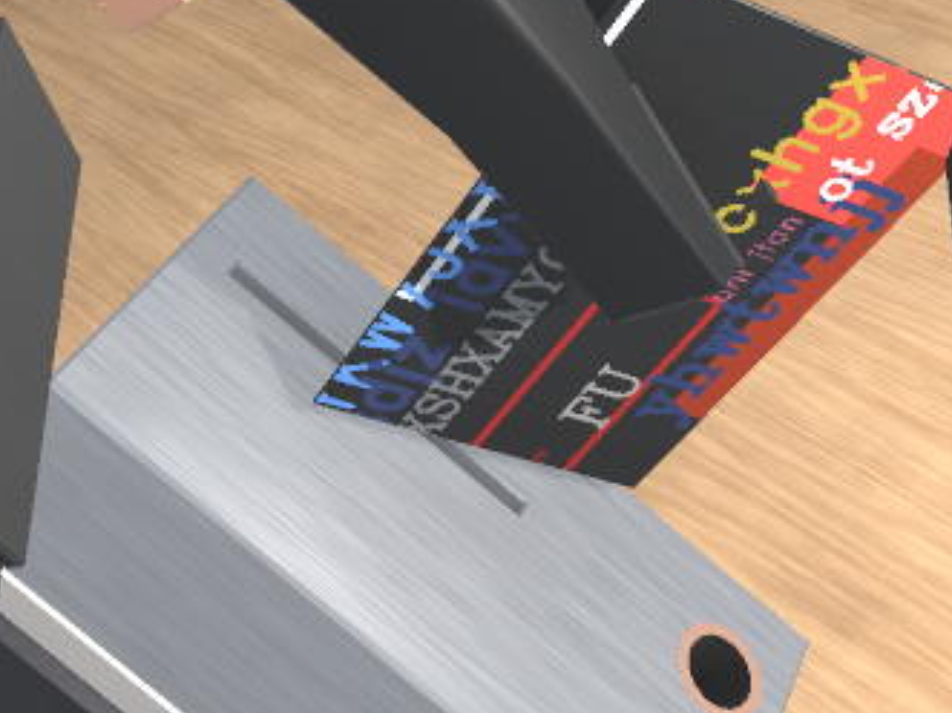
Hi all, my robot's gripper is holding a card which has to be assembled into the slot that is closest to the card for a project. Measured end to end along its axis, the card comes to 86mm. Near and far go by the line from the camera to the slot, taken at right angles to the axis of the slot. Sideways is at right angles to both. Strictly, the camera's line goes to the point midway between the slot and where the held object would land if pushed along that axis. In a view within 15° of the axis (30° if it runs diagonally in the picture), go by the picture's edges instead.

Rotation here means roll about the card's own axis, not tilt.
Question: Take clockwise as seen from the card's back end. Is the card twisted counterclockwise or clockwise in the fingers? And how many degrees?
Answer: counterclockwise, 30 degrees

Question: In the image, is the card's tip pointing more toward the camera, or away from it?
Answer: away

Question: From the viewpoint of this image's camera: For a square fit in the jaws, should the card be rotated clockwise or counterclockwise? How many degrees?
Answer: clockwise, 30 degrees
